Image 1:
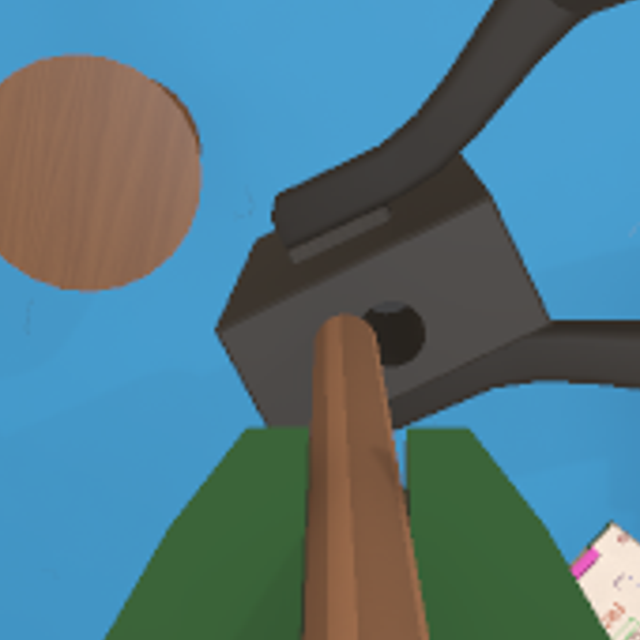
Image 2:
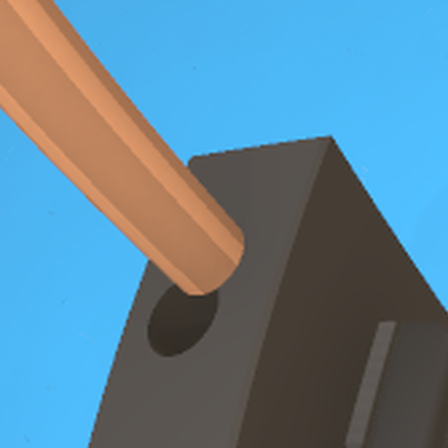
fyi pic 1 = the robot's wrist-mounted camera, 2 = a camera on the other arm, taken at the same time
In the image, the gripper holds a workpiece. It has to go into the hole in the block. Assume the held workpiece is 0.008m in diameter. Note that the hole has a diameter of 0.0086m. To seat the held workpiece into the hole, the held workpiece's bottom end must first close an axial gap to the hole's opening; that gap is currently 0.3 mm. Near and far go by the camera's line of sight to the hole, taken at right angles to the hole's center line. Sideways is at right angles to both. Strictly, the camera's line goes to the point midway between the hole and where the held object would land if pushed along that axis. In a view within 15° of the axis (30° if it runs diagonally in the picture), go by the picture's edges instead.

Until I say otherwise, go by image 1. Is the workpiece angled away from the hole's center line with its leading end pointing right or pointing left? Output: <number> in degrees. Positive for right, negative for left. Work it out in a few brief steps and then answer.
Leading end at (345, 345)
50 mm back along its center line: (354, 476)
If it were straight, that would be at (340, 487)
The difference has a component of 14.3 px right
At about 11.3 px/mm, that's 14.3 / 11.3 = 1.3 mm
Its tail end leans asin(1.3 / 50) = 1° that way, so its leading end points left
So: -1
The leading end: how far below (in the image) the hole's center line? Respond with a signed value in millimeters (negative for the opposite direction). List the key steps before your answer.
Leading end at (345, 345), hole at (391, 334)
Gap along the axis ≈ 0.3 mm
Pushed straight in, it lands at (345, 344)
Its miss has a component of 10.6 px down in the image
Scale that way ≈ 7.63 px/mm
Offset = 10.6 / 7.63 = 1.4 mm
So: 1.4
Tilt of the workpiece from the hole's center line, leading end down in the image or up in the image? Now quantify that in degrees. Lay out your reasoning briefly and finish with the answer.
Leading end at (345, 345)
50 mm back along its center line: (354, 476)
If it were straight, that would be at (340, 487)
The difference has a component of 11.0 px up in the image
At about 10.67 px/mm, that's 11.0 / 10.67 = 1.0 mm
Its tail end leans asin(1.0 / 50) = 1° that way, so its leading end points down in the image
So: Down, 1°
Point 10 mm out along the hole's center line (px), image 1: (393, 354)
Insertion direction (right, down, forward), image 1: [0.00, -0.22, 0.98]
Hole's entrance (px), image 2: (182, 314)
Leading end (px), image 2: (209, 258)
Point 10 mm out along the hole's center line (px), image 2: (121, 255)
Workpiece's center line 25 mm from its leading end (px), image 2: (54, 88)
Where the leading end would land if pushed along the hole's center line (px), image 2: (211, 259)
